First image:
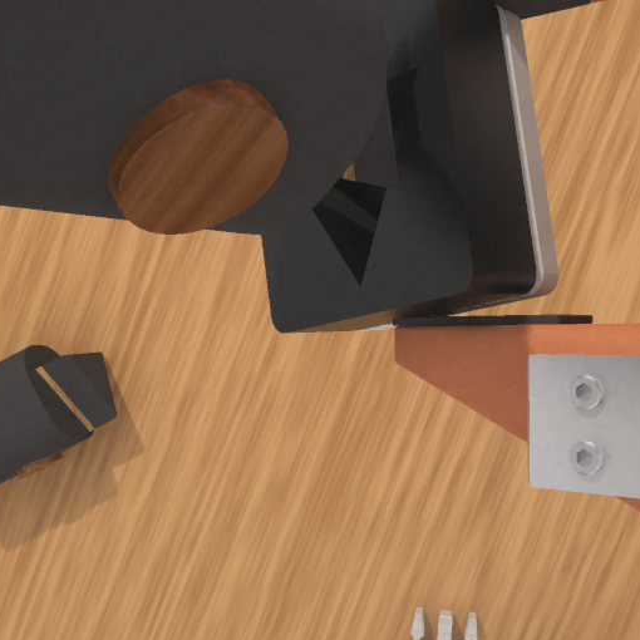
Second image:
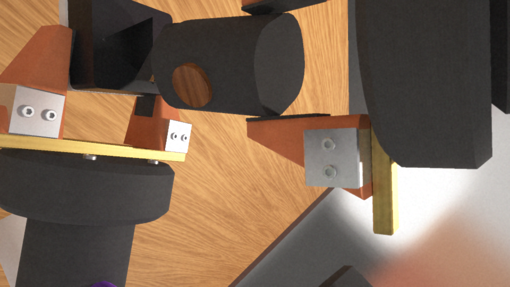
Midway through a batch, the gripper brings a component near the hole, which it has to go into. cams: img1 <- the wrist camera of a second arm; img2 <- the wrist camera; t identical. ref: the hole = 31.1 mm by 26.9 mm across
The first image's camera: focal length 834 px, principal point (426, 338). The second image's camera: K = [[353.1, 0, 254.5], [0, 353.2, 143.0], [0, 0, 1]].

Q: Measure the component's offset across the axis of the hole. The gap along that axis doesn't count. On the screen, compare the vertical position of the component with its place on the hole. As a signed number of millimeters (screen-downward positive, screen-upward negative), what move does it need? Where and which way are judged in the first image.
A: +9 mm

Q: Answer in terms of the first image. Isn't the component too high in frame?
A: Yes

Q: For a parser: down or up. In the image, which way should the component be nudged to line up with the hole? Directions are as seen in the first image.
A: down

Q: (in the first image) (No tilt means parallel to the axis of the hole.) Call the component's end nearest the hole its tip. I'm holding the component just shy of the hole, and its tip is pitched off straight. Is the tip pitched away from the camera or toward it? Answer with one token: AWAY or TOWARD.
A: AWAY

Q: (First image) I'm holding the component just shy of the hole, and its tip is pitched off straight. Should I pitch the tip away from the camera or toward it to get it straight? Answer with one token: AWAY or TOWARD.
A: TOWARD

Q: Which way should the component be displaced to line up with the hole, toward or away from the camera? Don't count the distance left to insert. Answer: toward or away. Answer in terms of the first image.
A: away

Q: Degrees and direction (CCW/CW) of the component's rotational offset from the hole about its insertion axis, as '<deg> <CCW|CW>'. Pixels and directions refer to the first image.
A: 29 CCW

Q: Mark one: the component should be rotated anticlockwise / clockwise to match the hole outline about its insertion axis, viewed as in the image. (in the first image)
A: clockwise

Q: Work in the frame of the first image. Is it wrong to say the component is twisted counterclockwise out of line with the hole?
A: No

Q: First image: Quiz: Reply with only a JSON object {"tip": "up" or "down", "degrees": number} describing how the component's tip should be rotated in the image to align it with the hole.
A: {"tip": "up", "degrees": 2}

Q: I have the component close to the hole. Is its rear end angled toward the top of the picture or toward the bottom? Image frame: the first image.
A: Top

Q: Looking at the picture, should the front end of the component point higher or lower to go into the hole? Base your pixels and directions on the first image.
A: higher
